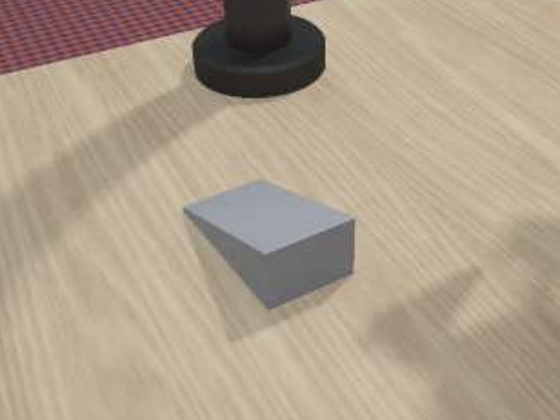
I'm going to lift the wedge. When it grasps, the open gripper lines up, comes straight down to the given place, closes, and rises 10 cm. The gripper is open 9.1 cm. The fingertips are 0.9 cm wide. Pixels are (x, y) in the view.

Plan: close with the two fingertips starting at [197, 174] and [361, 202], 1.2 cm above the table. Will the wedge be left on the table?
Yes
